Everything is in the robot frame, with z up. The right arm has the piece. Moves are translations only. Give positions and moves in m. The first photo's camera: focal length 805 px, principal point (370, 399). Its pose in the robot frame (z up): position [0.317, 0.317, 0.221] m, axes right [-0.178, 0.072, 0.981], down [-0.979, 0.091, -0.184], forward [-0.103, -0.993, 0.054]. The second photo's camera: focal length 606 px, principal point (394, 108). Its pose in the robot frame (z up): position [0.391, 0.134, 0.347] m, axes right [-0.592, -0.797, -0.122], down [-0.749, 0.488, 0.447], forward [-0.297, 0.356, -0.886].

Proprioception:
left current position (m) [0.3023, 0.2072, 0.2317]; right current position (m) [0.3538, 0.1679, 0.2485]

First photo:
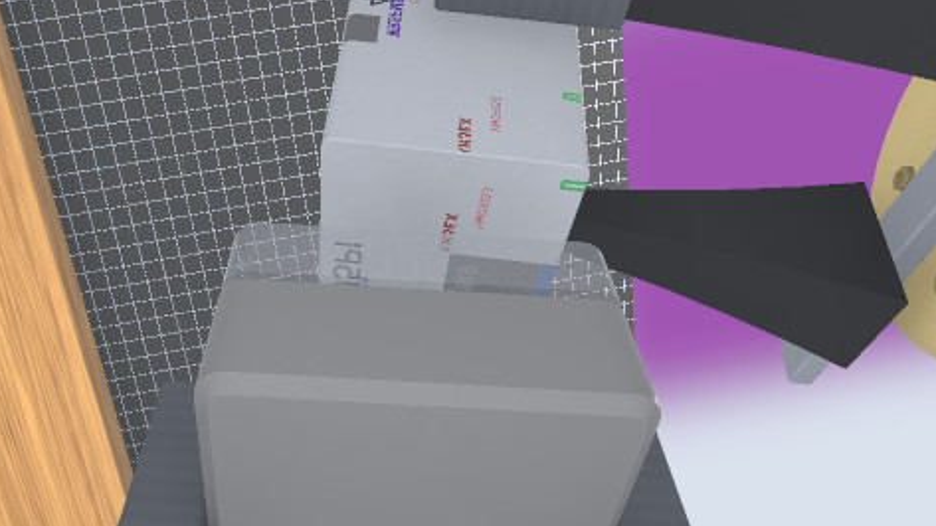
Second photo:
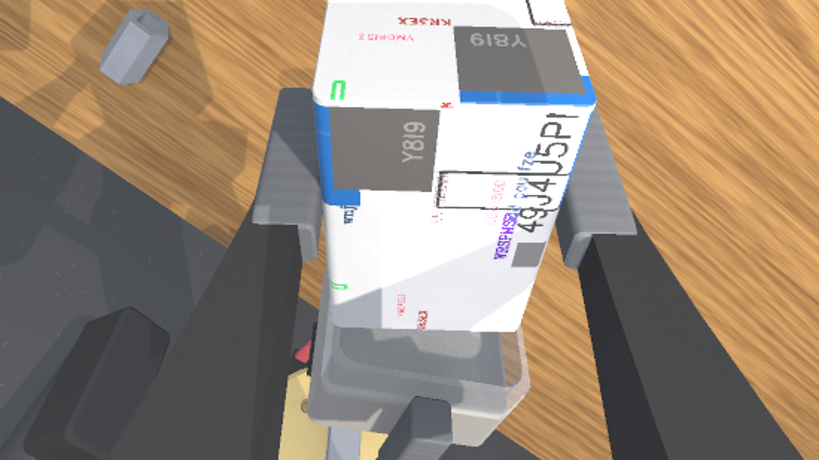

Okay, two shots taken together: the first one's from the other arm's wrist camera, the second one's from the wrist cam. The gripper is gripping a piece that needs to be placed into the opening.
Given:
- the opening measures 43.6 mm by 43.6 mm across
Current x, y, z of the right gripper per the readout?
[0.3538, 0.1679, 0.2485]

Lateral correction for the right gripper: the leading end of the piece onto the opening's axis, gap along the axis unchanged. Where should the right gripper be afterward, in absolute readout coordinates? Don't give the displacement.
[0.3483, 0.1626, 0.2425]

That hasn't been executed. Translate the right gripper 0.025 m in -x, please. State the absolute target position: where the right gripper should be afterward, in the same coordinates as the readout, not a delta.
[0.3288, 0.1679, 0.2485]
